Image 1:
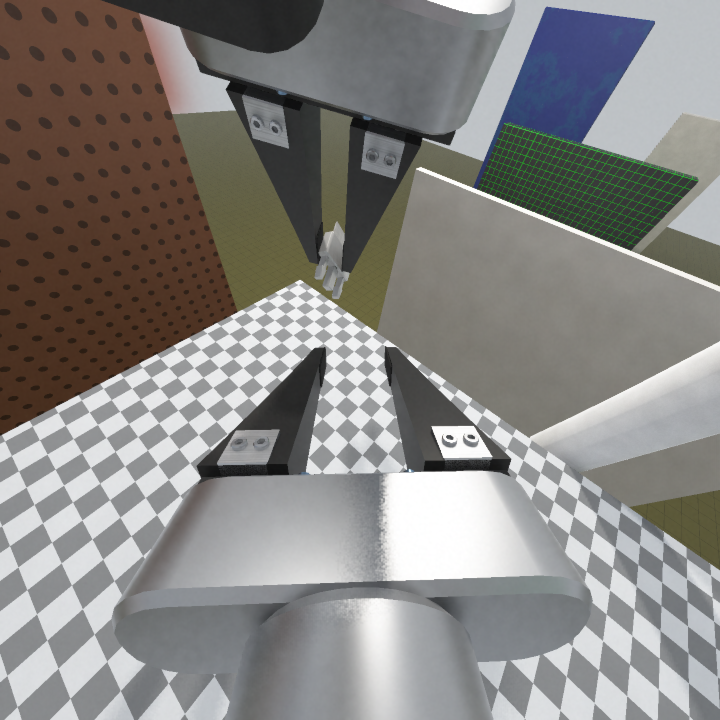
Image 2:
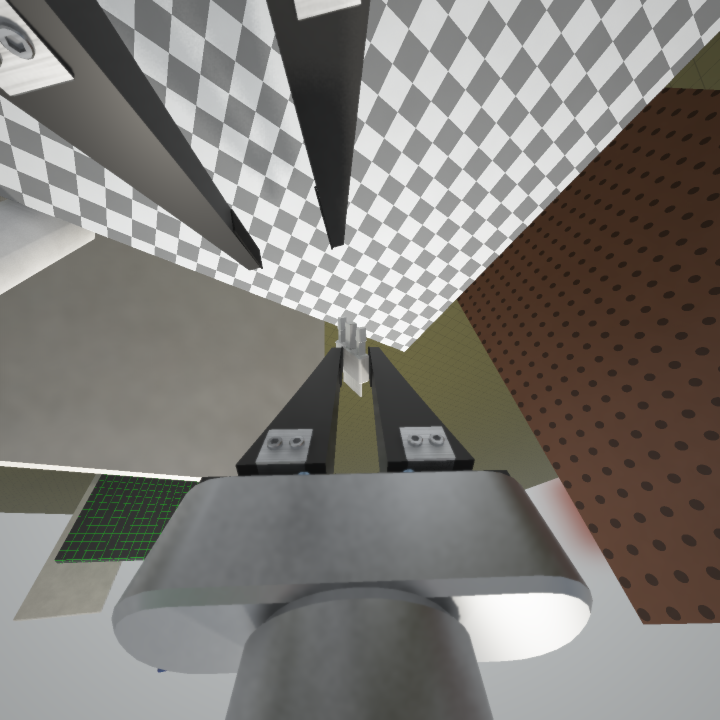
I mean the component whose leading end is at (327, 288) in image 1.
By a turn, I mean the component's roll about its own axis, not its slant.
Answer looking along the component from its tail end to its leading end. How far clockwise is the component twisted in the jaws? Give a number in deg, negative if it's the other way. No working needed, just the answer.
30

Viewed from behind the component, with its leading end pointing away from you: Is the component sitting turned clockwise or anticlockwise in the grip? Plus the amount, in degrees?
Clockwise, 30 degrees

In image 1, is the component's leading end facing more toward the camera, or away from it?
Toward

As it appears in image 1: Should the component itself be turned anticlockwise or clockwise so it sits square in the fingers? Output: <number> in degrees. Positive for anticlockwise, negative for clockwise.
-30
